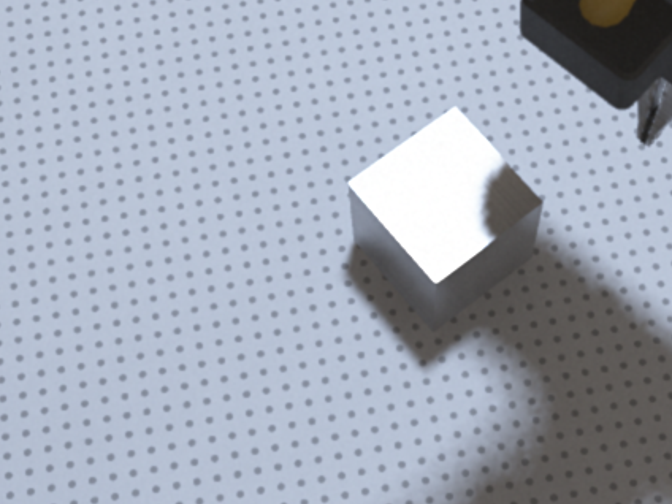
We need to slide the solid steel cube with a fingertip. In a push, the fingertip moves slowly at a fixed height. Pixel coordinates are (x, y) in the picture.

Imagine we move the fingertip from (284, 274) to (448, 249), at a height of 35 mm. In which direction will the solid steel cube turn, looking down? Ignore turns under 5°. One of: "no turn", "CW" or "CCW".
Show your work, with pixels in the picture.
In the picture, it goes mostly right.
The center of mass is at (444, 222). Projected to the push's height, it's at (444, 216).
The push's line passes below the center of mass.
Pushing right, below the center of mass, turns it counterclockwise.
Answer: CCW
